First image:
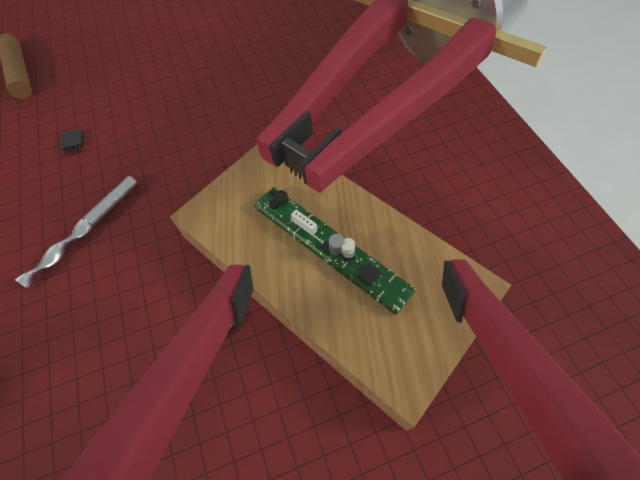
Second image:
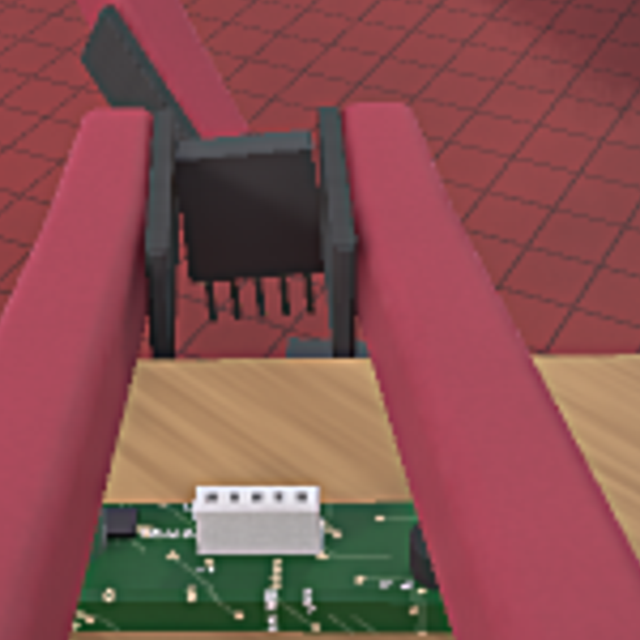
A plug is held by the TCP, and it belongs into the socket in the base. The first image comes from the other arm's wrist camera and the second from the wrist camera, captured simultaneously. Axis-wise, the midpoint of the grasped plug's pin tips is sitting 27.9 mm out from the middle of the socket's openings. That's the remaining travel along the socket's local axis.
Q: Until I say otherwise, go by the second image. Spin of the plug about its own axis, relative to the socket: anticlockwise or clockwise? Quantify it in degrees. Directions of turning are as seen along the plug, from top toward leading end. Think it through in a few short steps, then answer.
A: Across its leading end, its midline runs from (209, 319) to (314, 311)
Matched to the socket, that would run from (209, 318) to (314, 313)
So it's rolled about 3° anticlockwise
Answer: Anticlockwise, 3°
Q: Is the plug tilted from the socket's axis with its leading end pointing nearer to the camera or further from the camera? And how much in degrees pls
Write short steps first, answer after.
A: Leading end at (262, 315)
20 mm back along its center line: (243, 151)
If it were straight, that would be at (251, 151)
The difference has a component of 0.2 px further from the camera
At about 5.37 px/mm, that's 0.2 / 5.37 = 0.0 mm
Its top leans asin(0.0 / 20) = 0° that way
Answer: 0°
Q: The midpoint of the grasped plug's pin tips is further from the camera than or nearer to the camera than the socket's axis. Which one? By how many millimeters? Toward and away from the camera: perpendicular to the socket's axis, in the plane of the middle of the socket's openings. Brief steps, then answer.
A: The second image: leading end at (262, 315), socket at (257, 496)
The first image: leading end at (300, 178), socket at (303, 218)
Let g be the gap along the axis, d the offset away from the second image's camera, and s the offset to the right in the second image
s ≈ 1.8 mm
In the second image it looks 17.8 mm out along the axis: 0.73 g + 0.68 d = 17.8
In the first image it looks 18.2 mm out along the axis: 0.54 g - 0.59 d + 0.61 s = 18.2
Solving: g = 27.7 mm, d = -3.6 mm
Answer: Nearer, 3.6 mm
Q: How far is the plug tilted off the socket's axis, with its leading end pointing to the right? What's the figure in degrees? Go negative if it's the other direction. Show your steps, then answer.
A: Leading end at (262, 315)
20 mm back along its center line: (243, 151)
If it were straight, that would be at (251, 151)
The difference has a component of 8.3 px to the left
At about 10.18 px/mm, that's 8.3 / 10.18 = 0.8 mm
Its top leans asin(0.8 / 20) = 2° that way, so its leading end points to the right
Answer: 2
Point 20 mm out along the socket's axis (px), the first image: (300, 195)
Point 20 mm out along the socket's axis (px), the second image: (247, 355)
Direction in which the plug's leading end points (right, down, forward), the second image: [0.12, 0.89, 0.44]
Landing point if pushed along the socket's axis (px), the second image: (274, 518)
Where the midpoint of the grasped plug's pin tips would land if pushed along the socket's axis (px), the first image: (305, 212)
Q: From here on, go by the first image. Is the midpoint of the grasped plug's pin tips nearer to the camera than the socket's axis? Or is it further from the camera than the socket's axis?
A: Further
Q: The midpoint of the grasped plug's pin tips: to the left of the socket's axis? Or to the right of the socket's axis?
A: Right
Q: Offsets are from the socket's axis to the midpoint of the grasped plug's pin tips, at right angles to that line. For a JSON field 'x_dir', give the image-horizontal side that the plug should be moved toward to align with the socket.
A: left
